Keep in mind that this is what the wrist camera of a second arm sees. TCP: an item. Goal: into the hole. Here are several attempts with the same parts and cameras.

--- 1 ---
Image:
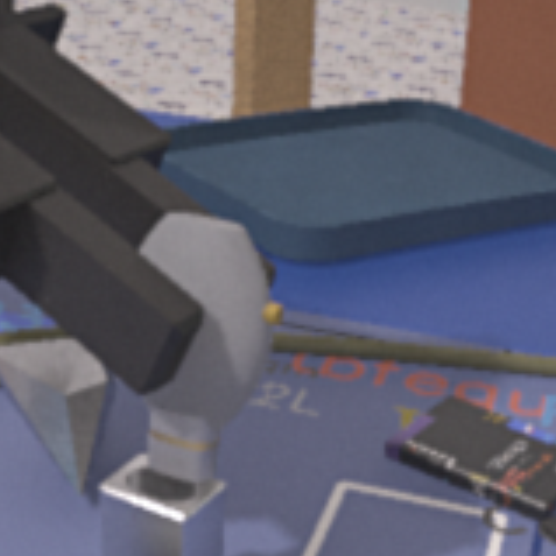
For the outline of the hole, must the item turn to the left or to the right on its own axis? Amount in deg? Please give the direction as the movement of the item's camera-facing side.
left, 3.4°
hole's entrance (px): [162, 483]
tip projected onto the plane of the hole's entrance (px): [181, 472]

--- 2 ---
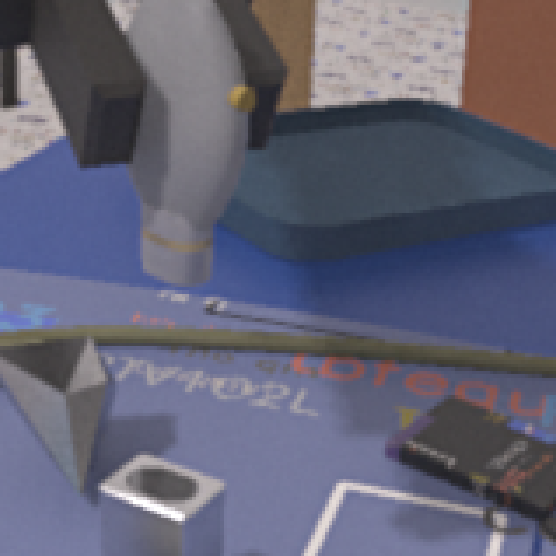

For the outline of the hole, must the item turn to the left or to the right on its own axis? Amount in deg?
right, 16.4°
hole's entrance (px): [162, 483]
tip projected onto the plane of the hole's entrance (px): [175, 473]

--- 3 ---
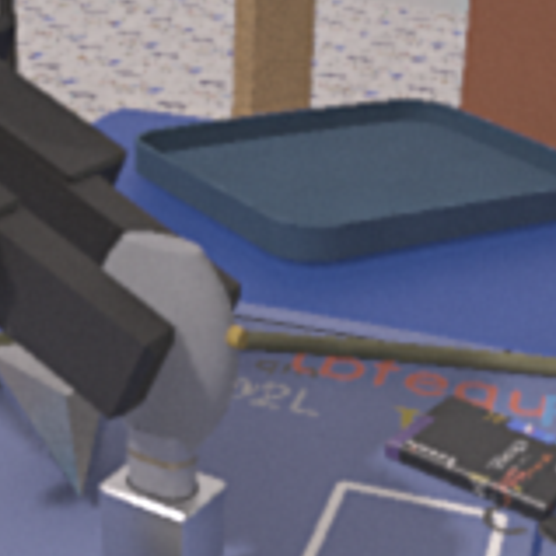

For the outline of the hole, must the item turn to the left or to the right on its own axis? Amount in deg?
0.0°
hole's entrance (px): [162, 483]
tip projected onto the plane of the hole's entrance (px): [162, 483]

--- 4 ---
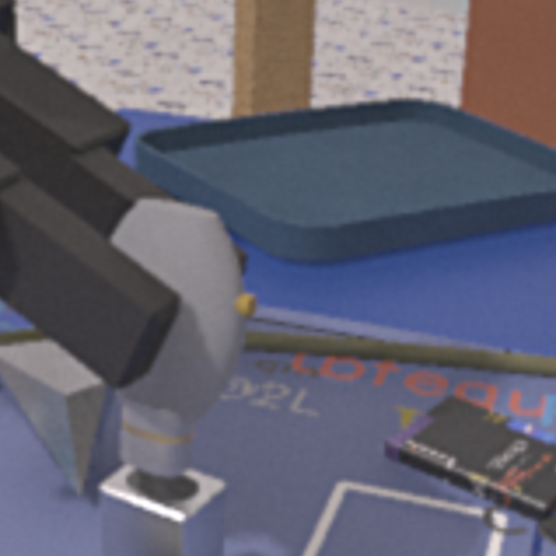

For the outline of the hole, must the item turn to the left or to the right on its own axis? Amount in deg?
left, 1.0°
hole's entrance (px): [162, 483]
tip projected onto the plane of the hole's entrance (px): [154, 487]

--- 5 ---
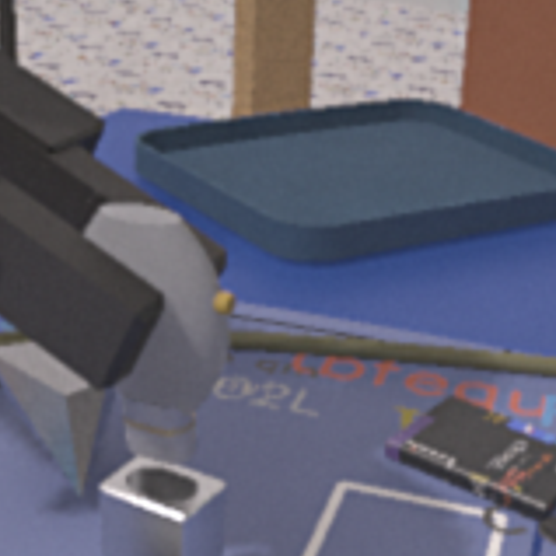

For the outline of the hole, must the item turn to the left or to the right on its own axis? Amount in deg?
left, 3.4°
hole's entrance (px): [162, 483]
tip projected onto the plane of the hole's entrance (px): [162, 476]

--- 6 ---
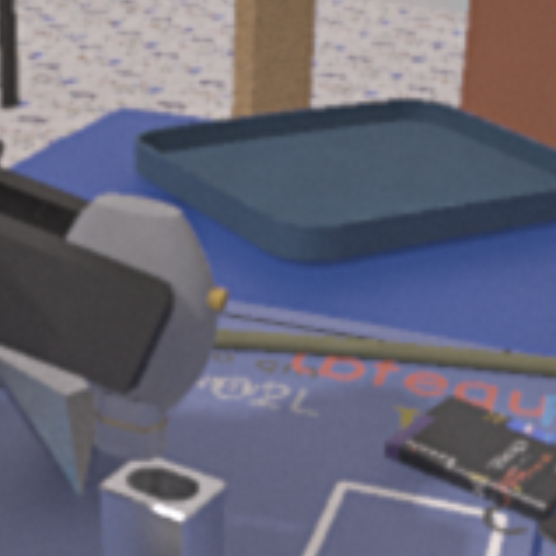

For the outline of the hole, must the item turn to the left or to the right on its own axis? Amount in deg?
left, 10.6°
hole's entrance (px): [162, 483]
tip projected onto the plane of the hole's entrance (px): [130, 482]
